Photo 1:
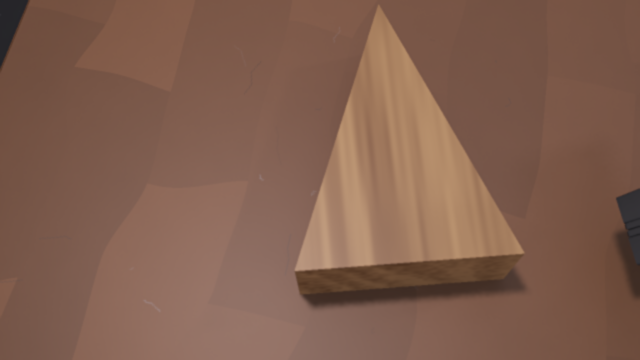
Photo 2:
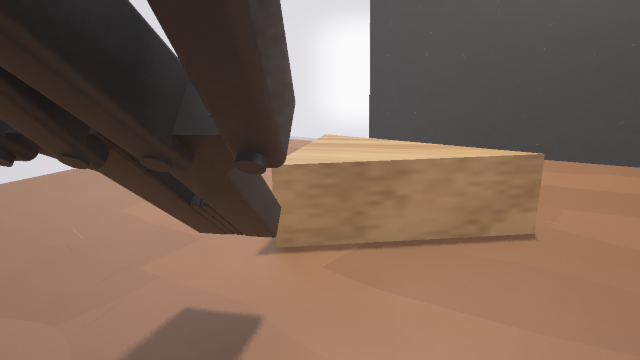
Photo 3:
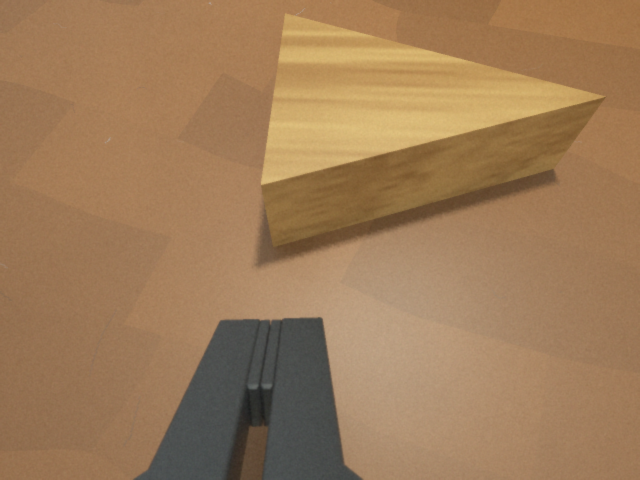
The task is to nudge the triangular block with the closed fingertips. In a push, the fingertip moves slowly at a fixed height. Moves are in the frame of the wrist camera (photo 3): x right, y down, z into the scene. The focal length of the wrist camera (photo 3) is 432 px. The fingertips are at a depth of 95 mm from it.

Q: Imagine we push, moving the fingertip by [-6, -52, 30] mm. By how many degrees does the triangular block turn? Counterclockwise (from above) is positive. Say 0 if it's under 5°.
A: -22

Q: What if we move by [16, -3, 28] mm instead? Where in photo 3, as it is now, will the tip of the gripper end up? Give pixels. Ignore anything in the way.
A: [338, 304]

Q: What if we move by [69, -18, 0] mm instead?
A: [589, 254]

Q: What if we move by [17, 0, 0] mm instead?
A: [350, 336]
